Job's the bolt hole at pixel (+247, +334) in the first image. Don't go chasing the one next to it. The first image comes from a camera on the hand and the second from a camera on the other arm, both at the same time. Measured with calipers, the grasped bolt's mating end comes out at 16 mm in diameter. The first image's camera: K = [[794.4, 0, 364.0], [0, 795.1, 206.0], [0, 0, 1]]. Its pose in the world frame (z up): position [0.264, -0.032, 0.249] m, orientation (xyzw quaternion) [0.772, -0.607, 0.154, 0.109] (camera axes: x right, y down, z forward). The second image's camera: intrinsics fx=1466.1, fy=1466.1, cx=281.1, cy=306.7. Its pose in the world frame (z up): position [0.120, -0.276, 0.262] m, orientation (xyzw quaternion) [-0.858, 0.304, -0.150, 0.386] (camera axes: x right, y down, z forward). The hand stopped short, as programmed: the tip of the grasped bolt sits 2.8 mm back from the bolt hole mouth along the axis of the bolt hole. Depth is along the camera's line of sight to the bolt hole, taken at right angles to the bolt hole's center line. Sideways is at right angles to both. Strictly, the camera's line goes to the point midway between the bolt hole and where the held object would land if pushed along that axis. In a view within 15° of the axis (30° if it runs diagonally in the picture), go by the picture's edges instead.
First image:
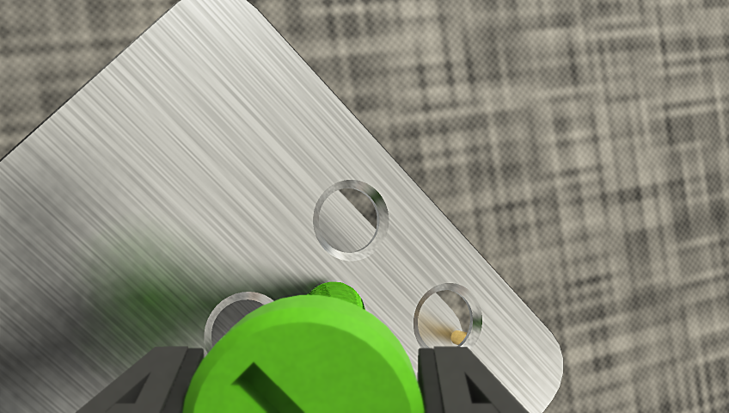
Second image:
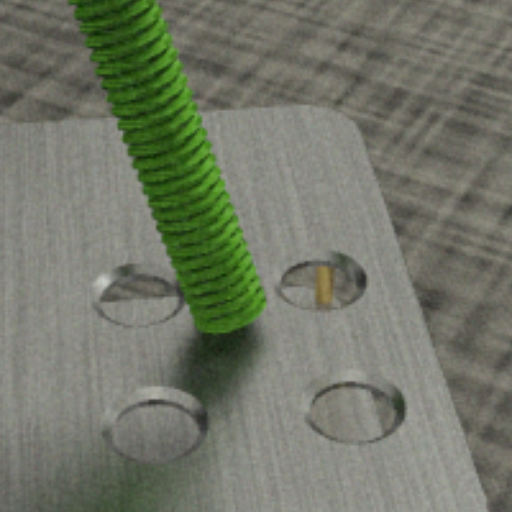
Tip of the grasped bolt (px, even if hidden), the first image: (333, 312)
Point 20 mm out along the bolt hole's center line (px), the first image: (268, 346)
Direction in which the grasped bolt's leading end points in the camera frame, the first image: [0.00, -0.02, 1.00]
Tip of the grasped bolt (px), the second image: (231, 313)
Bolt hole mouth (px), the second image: (139, 294)
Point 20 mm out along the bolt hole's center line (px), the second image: (134, 217)
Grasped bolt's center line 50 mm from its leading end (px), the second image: (147, 91)
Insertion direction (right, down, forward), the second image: [-0.02, 0.75, 0.66]
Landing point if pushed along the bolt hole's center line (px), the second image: (231, 323)
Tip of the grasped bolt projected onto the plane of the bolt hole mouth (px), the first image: (329, 311)
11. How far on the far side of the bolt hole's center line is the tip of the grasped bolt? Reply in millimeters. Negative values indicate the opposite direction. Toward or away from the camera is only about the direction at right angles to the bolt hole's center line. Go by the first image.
17.2
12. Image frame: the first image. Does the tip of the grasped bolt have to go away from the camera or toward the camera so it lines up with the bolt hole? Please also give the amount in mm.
Toward, 17.2 mm
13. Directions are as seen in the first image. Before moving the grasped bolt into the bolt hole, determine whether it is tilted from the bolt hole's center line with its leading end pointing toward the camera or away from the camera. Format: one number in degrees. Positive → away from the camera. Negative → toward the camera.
19.2
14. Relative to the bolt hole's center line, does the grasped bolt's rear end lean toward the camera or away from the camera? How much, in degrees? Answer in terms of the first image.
Toward, 19.2°
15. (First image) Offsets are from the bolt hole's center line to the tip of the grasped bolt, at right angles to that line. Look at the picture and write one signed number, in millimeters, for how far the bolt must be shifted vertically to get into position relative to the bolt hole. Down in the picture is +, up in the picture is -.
+12.8 mm
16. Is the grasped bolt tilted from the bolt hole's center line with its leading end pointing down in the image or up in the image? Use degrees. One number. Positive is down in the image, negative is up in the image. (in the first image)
-10.6
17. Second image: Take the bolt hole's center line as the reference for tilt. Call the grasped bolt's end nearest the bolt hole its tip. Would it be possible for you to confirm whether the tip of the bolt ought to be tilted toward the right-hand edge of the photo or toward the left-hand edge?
It ought to be tilted toward the left-hand edge.
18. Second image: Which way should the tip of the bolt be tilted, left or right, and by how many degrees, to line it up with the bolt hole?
Left, 17.7 degrees
